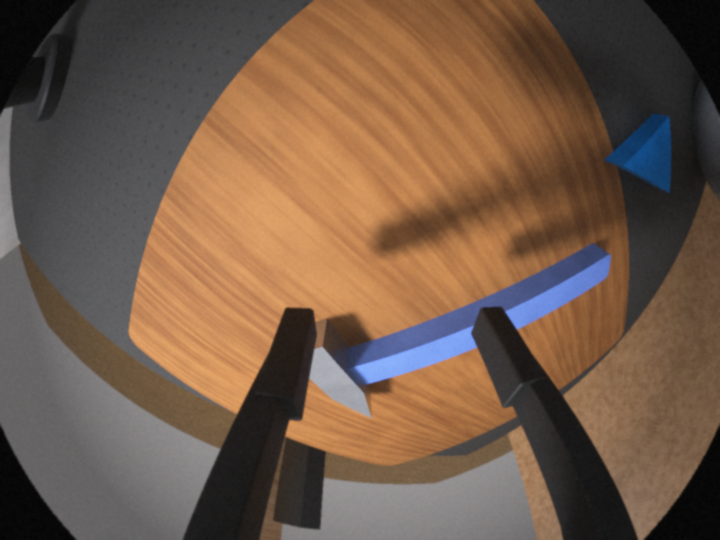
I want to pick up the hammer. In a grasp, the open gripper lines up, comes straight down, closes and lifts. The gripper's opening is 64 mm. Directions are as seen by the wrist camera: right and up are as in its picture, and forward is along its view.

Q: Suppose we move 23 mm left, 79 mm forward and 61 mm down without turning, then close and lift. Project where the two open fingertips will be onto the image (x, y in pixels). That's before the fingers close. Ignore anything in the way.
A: (307, 377) and (391, 379)

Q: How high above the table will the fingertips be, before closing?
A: 10 mm

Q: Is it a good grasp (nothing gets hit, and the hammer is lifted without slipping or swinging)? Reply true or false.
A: true
